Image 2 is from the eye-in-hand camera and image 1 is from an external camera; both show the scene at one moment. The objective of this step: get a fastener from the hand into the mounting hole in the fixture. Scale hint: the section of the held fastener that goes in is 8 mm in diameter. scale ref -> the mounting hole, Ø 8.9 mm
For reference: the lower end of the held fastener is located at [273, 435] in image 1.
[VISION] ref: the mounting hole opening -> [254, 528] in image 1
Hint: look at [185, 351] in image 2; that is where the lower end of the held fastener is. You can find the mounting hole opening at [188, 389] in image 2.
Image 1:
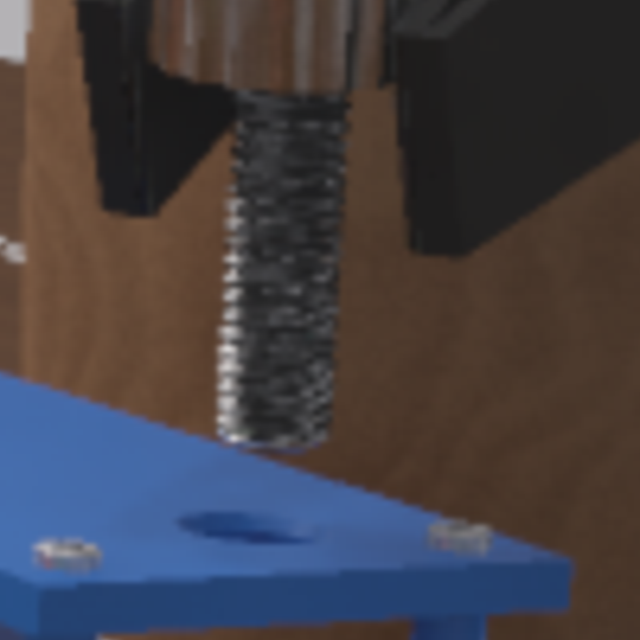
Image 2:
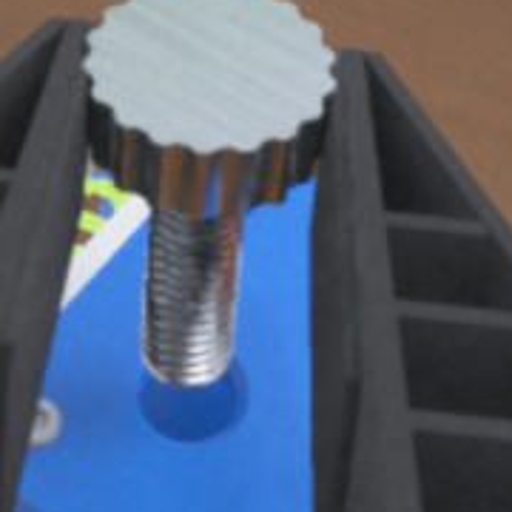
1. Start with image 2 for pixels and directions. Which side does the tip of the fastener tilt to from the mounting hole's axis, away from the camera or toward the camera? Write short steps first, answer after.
Tip at [185, 351]
30 mm back along its center line: [207, 93]
If it were straight, that would be at [209, 135]
The difference has a component of 44.2 px away from the camera
At about 10.6 px/mm, that's 44.2 / 10.6 = 4.2 mm
Its rear end leans asin(4.2 / 30) = 8° that way, so its tip points toward the camera
=> toward

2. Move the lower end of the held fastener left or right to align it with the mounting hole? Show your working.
Tip at [185, 351], mounting hole at [188, 389]
Gap along the axis ≈ 6.6 mm
Pushed straight in, it lands at [181, 392]
Its miss has a component of 7.2 px left
Scale that way ≈ 11.33 px/mm
Offset = 7.2 / 11.33 = 0.6 mm
=> right

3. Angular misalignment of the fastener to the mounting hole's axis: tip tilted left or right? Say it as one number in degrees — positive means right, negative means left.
1

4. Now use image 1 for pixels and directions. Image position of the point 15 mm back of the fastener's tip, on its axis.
[285, 224]

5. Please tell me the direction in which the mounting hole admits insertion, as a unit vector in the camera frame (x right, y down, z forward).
[-0.04, 0.97, 0.25]

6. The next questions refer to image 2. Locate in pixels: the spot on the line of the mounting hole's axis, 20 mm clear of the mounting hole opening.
[203, 260]

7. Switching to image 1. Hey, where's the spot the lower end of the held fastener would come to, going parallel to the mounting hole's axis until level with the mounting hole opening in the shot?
[264, 529]
